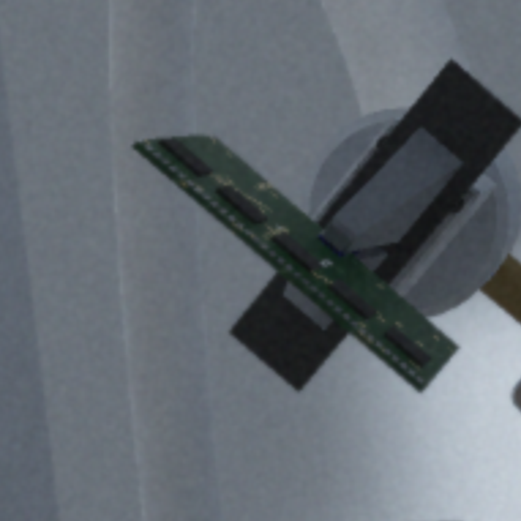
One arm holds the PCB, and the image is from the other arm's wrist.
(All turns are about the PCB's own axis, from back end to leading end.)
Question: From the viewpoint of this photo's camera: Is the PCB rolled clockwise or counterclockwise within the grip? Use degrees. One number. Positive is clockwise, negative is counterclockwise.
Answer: 0

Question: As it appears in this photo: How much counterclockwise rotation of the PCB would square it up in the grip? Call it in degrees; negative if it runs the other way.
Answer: 0
